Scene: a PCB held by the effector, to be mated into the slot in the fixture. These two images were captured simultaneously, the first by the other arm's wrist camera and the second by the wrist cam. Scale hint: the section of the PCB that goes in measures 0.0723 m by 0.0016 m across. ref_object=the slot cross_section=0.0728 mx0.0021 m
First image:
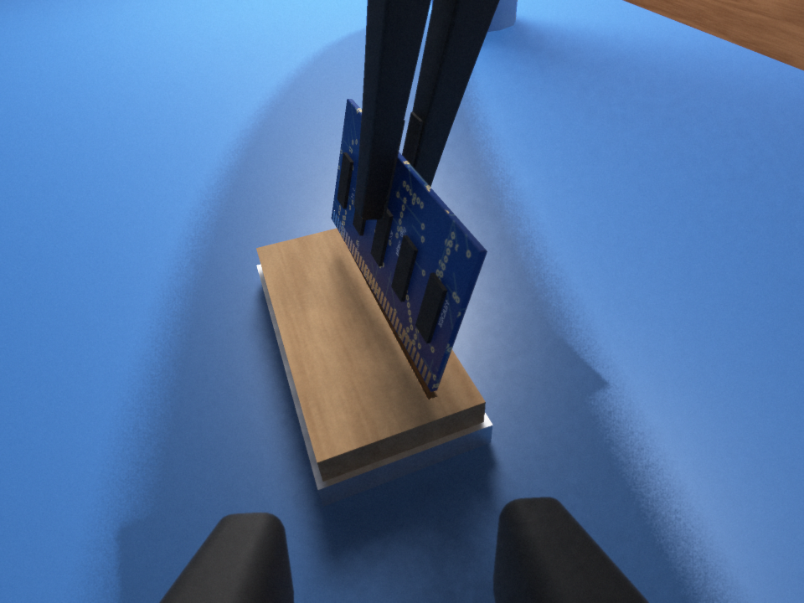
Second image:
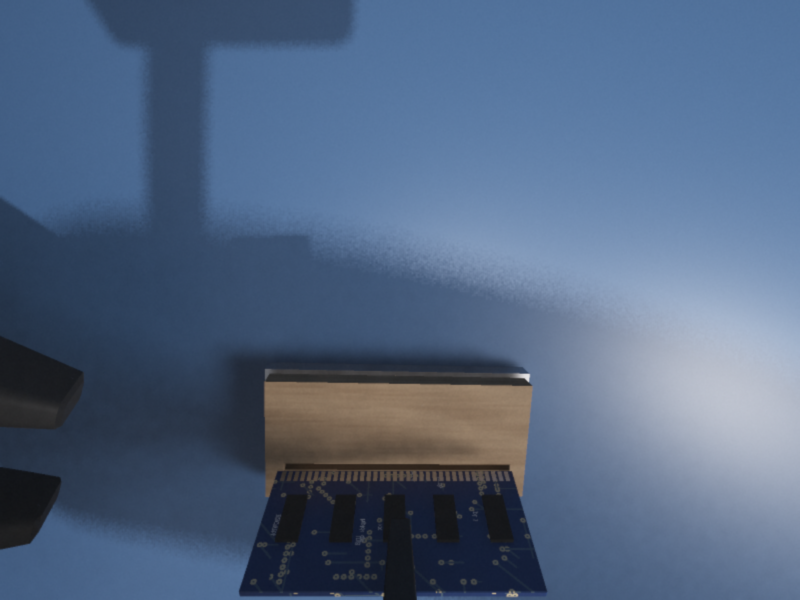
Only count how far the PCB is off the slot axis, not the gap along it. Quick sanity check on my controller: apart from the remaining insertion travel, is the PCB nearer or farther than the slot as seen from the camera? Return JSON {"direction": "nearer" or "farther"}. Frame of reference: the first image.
{"direction": "nearer"}

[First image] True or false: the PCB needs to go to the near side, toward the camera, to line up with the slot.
False

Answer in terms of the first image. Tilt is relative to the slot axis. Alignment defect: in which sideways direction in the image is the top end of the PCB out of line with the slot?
Right

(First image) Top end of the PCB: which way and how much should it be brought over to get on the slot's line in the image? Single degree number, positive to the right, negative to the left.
-15°

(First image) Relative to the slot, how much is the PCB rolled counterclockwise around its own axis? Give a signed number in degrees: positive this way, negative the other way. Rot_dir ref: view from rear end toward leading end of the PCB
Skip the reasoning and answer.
3

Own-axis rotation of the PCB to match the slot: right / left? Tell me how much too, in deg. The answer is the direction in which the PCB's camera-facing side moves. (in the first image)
3° left

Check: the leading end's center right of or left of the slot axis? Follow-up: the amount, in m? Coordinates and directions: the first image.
0.0012 m left

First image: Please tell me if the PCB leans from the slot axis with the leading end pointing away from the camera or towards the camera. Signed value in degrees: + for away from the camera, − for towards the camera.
-1

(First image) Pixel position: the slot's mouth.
[380, 301]

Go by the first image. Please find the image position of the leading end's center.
[374, 290]

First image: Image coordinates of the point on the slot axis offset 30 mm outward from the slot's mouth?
[369, 207]

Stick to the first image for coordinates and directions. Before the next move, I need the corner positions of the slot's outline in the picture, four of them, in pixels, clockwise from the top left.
[342, 237], [348, 236], [434, 392], [426, 395]

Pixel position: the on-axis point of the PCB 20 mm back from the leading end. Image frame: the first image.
[388, 226]

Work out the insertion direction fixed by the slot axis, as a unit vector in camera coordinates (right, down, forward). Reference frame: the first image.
[0.05, 0.76, 0.65]

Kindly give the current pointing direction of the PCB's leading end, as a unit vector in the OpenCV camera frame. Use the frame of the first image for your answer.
[-0.21, 0.77, 0.60]

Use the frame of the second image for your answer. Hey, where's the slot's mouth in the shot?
[398, 467]

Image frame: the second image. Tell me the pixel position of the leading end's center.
[394, 472]

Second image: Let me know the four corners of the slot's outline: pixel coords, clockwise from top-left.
[287, 464], [506, 464], [505, 470], [287, 470]

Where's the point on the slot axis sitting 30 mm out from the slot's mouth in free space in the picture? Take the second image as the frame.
[405, 529]

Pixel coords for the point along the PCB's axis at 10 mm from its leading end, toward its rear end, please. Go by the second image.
[394, 498]

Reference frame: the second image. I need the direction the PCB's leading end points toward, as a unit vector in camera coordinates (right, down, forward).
[0.00, -0.42, 0.91]

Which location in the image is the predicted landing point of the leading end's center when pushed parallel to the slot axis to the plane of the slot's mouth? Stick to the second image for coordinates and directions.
[393, 462]

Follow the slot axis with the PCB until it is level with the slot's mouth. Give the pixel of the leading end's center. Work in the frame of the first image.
[376, 306]

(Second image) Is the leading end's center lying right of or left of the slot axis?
Left

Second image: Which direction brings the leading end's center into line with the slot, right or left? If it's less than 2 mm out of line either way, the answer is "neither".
neither
